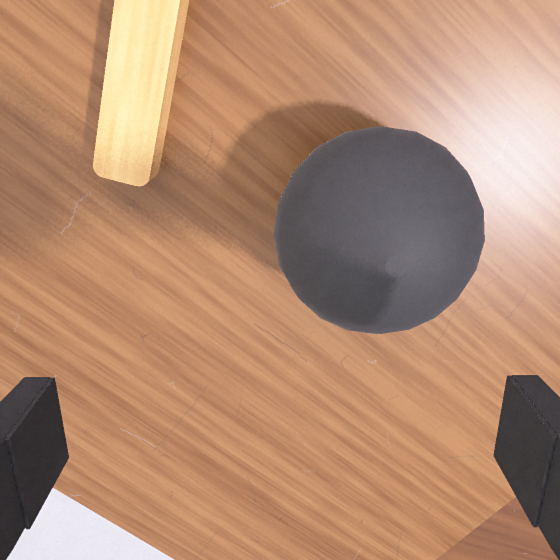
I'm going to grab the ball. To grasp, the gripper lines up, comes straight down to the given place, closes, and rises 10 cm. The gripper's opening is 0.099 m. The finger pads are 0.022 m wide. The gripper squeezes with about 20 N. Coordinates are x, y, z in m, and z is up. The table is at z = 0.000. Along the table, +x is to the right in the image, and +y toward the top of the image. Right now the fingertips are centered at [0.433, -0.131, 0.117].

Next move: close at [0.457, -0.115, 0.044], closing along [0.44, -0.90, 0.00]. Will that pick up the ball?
Yes.
